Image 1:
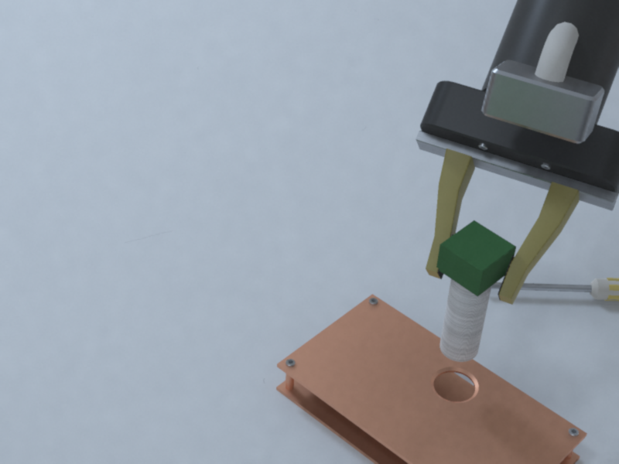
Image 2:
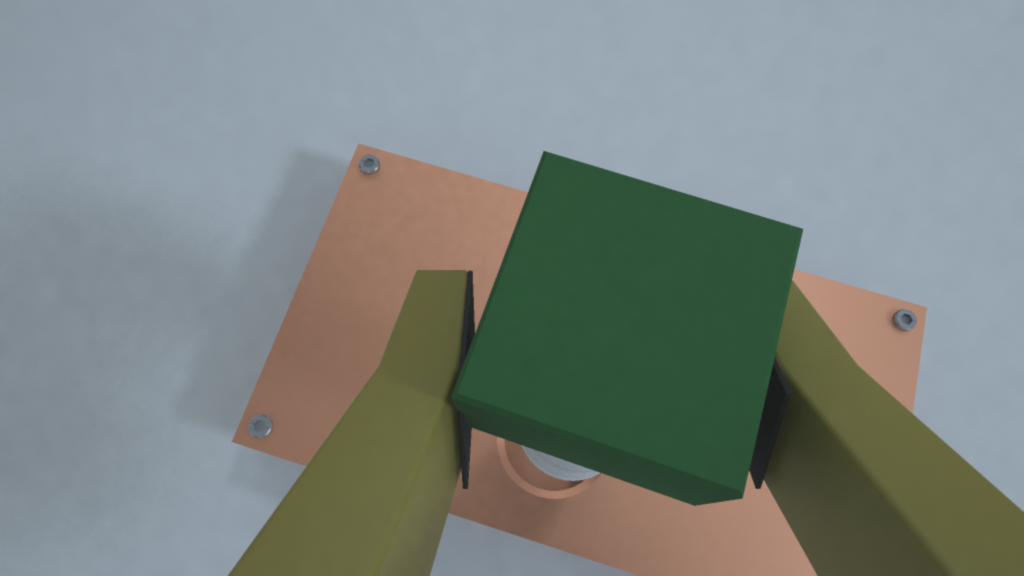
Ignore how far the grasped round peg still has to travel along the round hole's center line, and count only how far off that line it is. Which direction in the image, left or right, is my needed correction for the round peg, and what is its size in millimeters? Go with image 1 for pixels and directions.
Right, 1 mm
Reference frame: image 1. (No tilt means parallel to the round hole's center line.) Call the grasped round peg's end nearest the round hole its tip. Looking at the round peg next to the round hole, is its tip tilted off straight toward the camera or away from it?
Its tip is tilted off away from the camera.
